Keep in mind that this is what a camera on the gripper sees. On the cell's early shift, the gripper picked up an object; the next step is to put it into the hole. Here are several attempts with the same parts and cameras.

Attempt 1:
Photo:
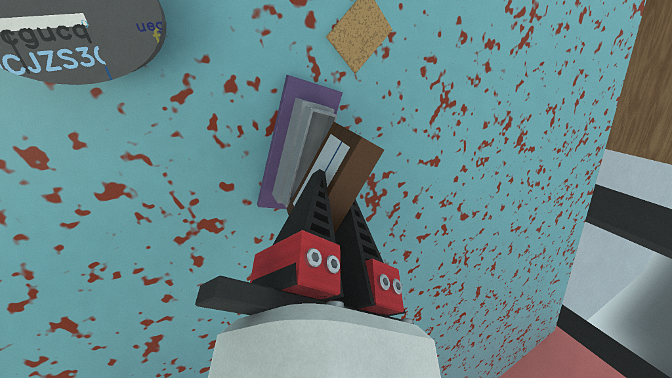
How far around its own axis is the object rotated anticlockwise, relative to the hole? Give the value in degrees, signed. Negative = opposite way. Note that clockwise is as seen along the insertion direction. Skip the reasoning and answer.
-14
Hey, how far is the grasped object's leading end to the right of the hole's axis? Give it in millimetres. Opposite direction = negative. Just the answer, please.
1.5

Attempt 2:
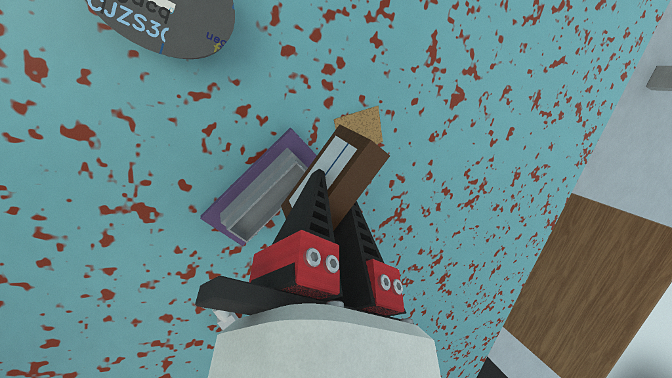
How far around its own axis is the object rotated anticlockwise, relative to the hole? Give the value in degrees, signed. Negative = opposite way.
11
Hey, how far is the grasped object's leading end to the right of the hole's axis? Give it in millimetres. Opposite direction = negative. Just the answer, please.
24.1

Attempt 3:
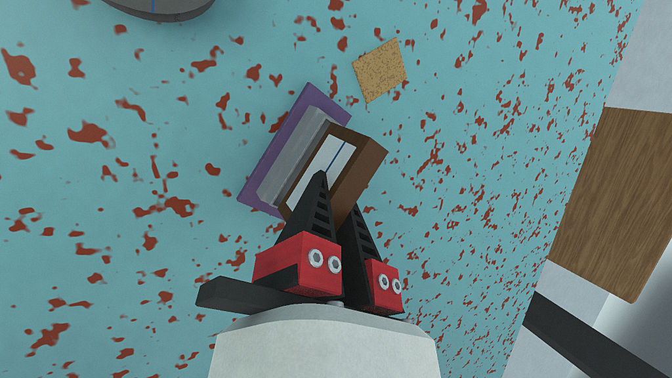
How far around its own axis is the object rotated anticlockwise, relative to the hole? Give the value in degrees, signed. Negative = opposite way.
0
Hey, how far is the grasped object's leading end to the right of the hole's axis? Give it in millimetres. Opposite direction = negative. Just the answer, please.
0.0

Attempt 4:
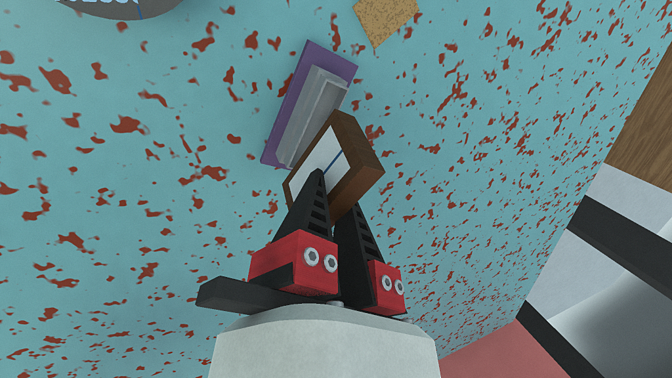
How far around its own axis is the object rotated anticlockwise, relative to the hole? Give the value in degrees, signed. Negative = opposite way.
-2
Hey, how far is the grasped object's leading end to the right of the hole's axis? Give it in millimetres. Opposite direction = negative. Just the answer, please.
-8.3

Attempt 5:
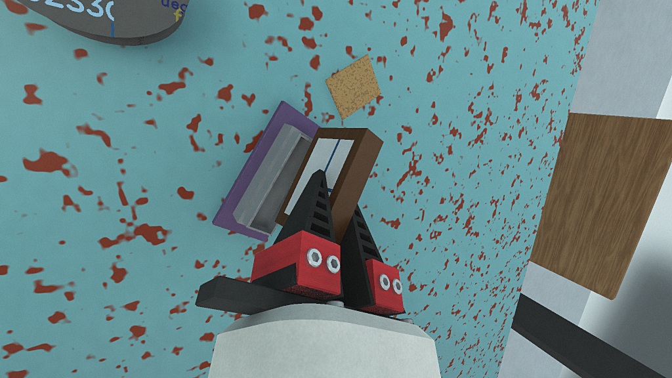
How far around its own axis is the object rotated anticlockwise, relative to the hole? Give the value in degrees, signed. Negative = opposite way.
0
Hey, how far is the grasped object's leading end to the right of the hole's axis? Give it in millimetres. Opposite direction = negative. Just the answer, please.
8.9
